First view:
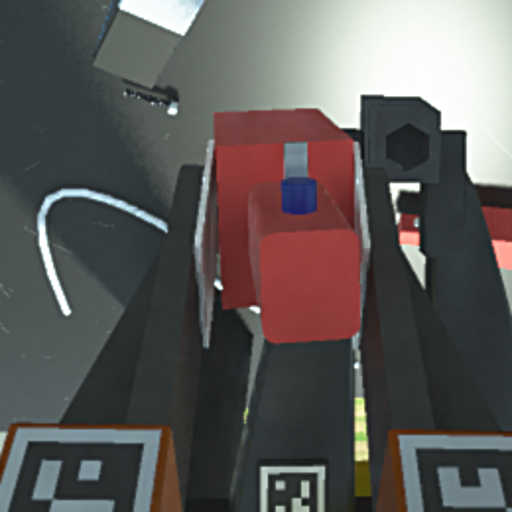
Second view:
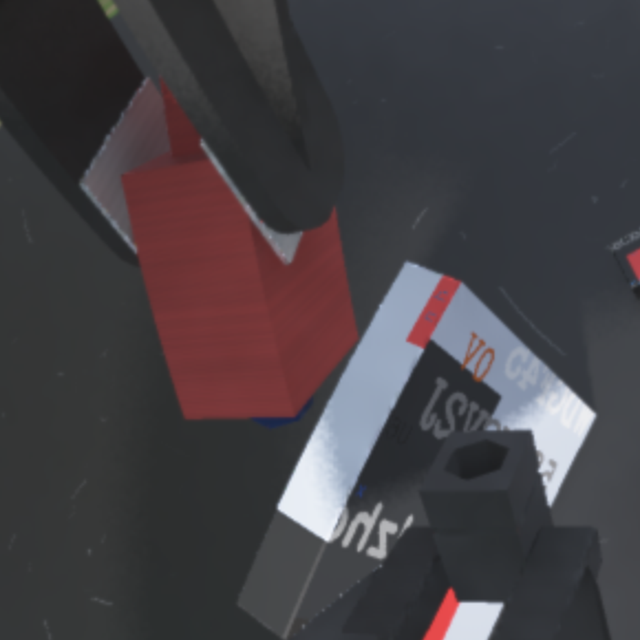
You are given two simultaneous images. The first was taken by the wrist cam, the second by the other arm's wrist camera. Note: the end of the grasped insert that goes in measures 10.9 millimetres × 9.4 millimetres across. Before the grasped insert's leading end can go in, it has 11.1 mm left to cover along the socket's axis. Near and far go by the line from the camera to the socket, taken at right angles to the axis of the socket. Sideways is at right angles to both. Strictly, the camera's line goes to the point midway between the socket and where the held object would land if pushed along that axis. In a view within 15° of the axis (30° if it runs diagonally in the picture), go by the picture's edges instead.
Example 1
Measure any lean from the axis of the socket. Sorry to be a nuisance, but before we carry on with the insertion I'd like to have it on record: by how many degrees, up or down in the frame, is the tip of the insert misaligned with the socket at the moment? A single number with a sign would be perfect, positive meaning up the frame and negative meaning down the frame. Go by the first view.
-3°
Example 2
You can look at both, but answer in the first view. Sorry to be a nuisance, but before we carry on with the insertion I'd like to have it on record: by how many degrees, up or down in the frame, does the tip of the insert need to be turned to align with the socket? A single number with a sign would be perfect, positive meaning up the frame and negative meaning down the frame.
+3°
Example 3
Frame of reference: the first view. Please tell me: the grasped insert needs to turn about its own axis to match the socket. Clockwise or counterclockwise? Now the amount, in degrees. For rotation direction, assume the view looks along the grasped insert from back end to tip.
clockwise, 2°
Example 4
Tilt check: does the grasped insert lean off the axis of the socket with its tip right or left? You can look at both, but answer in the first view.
left
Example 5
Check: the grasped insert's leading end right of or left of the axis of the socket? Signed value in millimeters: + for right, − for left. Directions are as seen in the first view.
-31.8
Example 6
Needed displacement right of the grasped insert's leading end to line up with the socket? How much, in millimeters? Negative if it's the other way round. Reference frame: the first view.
31.8
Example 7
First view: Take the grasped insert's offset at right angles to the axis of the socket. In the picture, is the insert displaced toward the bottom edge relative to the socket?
Yes
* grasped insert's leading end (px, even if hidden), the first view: (265, 166)
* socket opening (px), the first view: (407, 147)
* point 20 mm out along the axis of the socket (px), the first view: (428, 169)
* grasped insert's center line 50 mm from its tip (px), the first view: (291, 235)
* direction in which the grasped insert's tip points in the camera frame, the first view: [-0.09, -0.14, 0.99]
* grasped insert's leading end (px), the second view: (283, 412)
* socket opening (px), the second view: (476, 459)
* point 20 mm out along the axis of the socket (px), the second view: (448, 347)
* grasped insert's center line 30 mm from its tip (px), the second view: (241, 235)
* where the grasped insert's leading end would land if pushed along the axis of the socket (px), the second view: (304, 468)
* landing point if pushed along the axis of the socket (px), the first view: (263, 154)
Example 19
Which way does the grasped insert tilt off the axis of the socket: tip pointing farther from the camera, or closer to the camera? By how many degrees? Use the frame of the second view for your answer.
closer, 1°
